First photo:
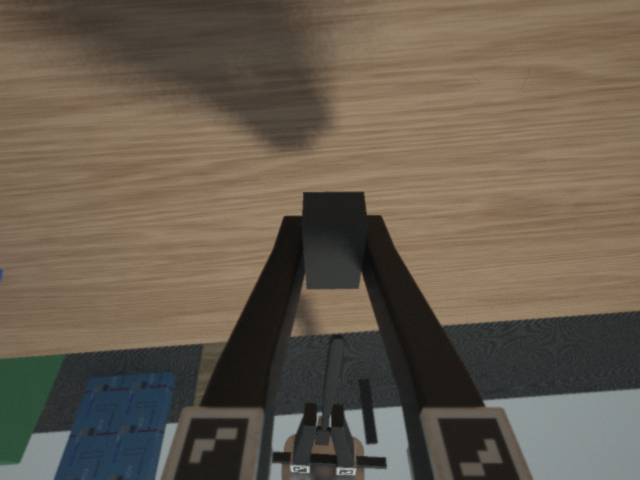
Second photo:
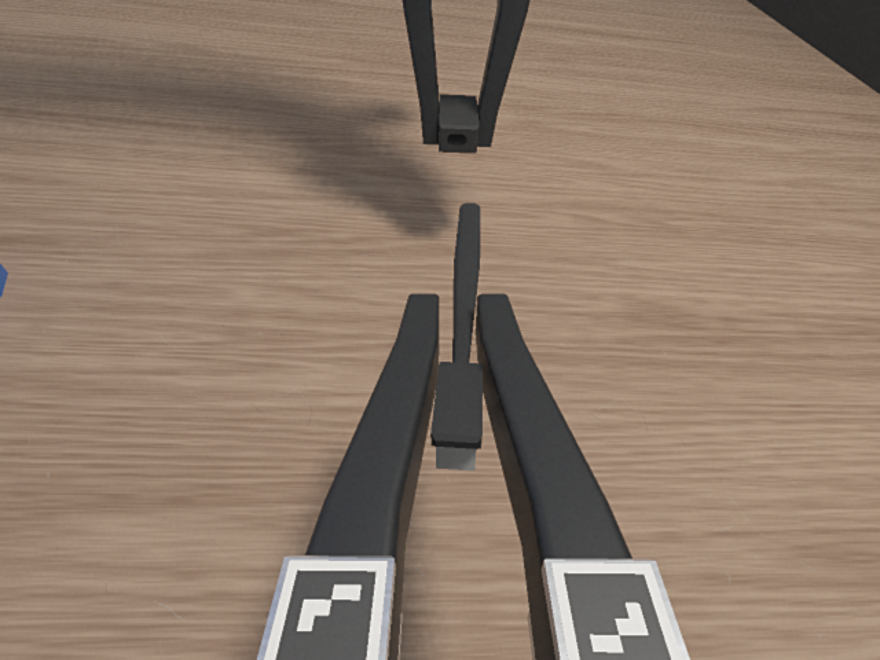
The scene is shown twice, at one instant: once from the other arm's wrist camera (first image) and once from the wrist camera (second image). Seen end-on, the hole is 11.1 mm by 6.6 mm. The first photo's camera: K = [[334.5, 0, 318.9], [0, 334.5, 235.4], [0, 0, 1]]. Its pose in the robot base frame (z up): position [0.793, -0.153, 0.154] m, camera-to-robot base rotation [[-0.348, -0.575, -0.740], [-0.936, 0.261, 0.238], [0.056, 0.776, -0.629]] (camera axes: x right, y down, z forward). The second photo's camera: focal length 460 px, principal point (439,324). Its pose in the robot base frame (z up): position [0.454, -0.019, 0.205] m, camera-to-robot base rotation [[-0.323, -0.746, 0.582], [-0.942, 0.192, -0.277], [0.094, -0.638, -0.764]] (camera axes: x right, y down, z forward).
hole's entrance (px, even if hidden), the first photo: (330,276)
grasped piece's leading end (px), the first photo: (338,336)
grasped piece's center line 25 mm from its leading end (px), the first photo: (334,362)
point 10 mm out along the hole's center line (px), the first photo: (329,288)
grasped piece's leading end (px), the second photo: (470,205)
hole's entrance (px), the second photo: (456,139)
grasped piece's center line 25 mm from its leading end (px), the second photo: (468,227)
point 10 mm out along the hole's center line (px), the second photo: (457,148)
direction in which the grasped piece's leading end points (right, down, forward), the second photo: [0.08, -0.58, 0.81]
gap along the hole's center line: 62.5 mm
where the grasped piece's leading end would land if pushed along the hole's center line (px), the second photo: (466,140)
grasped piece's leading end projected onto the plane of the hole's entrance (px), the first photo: (342,275)
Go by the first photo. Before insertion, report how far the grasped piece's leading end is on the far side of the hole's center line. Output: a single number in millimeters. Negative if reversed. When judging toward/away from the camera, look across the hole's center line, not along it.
0.7
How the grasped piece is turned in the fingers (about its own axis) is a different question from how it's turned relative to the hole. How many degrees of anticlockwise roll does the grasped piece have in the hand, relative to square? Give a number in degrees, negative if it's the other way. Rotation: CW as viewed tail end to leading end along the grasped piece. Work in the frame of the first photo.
-0.4
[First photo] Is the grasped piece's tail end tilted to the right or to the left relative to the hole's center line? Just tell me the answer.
left
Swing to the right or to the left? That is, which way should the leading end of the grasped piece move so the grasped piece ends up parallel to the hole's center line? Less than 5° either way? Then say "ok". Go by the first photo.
ok
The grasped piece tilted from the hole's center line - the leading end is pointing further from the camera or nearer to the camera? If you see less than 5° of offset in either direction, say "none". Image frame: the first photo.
further
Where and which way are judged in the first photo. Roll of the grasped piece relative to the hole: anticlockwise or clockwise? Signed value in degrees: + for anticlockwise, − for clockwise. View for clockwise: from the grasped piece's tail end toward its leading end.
2.5
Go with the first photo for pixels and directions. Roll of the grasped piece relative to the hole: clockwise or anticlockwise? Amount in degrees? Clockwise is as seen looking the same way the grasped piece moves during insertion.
2.5° anticlockwise
